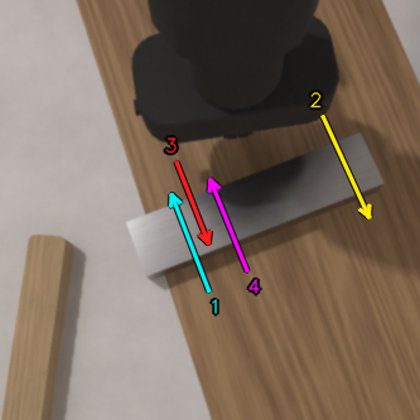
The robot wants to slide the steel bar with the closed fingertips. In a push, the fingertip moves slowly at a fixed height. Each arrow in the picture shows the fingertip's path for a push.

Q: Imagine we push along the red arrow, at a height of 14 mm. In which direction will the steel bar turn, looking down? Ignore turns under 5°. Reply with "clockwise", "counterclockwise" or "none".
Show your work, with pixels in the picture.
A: The push goes from (176, 162) to (208, 243).
In the picture, it goes mostly down.
The center of mass is at (255, 206).
The push's line passes left of the center of mass.
Pushing down, left of the center of mass, turns it counterclockwise.
Answer: counterclockwise
